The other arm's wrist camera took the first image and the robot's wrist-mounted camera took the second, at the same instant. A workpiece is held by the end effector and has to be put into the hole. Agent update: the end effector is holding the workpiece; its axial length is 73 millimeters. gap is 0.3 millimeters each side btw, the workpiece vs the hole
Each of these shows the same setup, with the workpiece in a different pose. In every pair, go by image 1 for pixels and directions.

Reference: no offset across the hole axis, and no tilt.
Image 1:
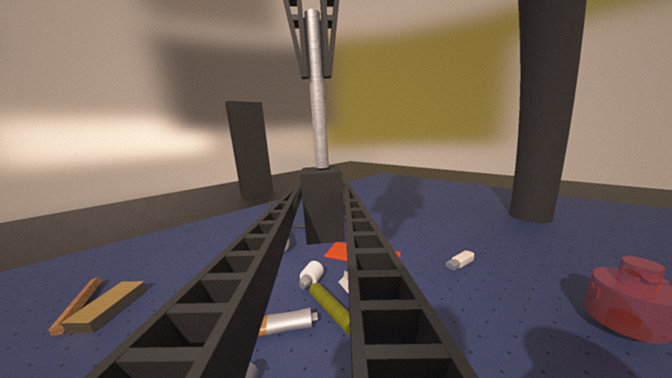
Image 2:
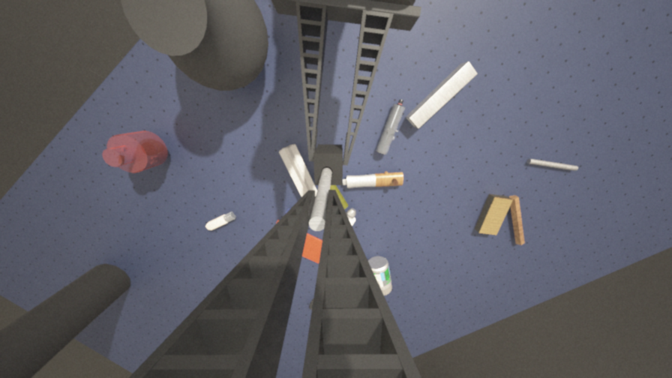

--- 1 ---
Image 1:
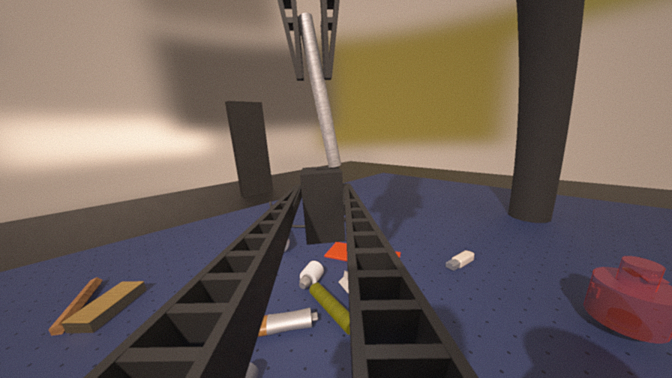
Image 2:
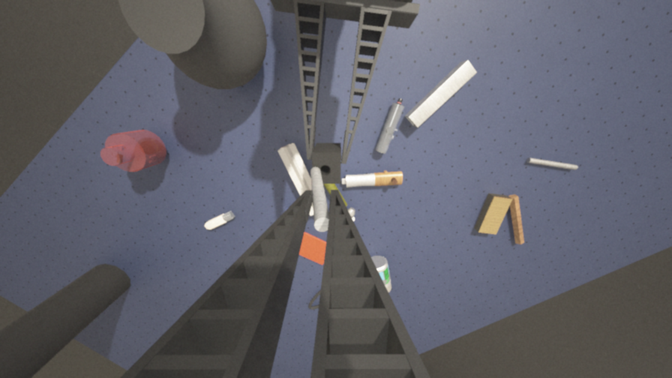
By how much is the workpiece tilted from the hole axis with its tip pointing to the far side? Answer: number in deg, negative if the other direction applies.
-1
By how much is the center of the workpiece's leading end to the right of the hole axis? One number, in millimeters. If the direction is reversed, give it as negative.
7.1
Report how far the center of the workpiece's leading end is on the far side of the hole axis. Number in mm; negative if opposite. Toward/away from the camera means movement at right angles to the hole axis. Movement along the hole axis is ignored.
0.9
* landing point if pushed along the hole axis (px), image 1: [335, 167]

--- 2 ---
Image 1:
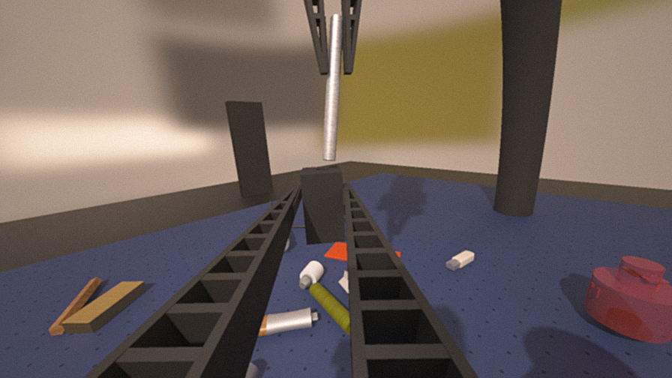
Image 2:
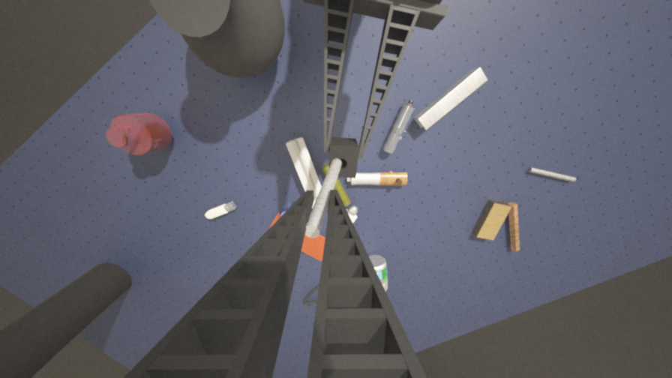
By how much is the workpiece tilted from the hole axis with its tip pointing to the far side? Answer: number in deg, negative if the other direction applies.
-10
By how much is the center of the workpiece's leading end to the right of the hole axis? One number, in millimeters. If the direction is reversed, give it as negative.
3.8
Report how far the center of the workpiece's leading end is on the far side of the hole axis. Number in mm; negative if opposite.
-1.7
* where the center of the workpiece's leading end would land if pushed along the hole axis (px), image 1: [329, 168]

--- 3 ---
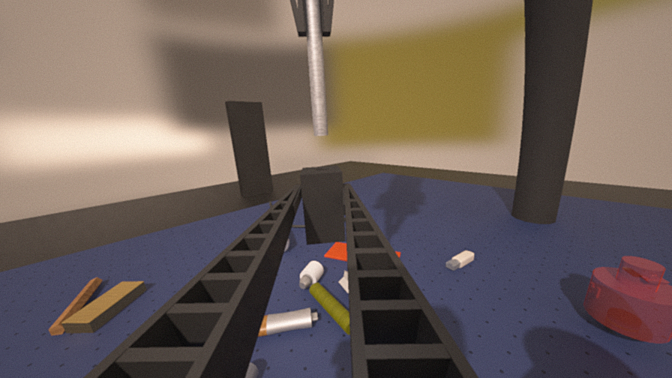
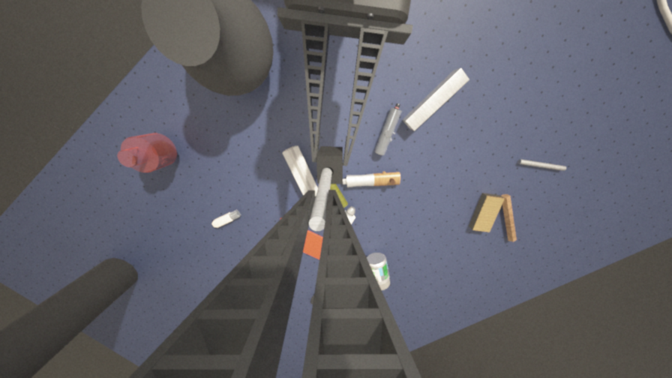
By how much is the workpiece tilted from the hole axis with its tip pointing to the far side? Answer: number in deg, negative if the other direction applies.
0
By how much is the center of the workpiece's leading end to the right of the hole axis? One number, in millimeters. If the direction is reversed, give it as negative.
0.4
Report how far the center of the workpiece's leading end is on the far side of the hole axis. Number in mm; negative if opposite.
-5.3
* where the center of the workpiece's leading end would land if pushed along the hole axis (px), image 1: [323, 170]
